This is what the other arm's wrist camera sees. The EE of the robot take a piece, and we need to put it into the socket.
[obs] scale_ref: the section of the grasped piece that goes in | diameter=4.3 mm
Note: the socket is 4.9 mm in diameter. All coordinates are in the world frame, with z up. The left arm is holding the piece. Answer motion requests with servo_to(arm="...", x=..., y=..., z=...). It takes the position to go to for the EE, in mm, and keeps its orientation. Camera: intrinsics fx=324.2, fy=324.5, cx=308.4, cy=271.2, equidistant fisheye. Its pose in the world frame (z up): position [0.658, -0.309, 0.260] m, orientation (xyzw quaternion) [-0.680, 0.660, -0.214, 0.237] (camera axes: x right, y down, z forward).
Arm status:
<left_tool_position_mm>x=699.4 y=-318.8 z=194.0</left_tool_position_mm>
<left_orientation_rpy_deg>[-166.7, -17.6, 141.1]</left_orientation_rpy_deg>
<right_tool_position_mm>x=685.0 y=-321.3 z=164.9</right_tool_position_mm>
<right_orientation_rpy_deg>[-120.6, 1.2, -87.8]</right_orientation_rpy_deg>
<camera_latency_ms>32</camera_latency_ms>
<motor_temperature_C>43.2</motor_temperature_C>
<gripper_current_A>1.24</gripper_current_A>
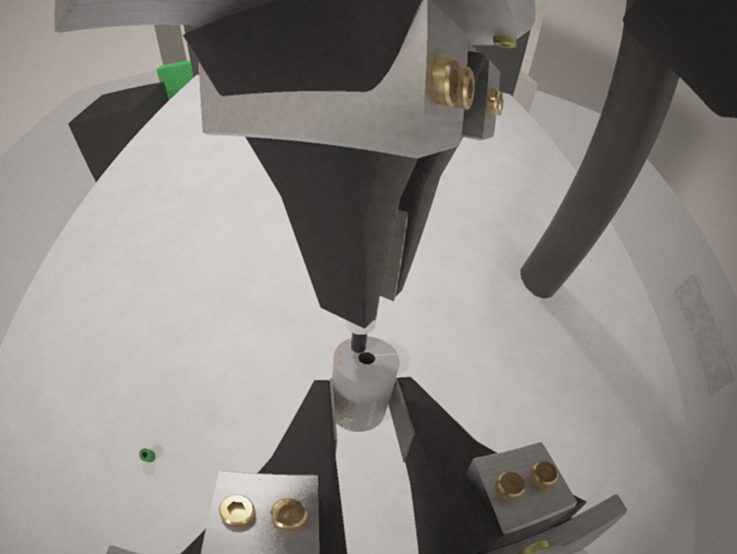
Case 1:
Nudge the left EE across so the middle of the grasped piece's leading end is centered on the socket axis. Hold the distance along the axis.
servo_to(arm="left", x=697.4, y=-321.1, z=194.8)

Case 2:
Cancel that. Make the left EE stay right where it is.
servo_to(arm="left", x=699.4, y=-318.8, z=194.0)
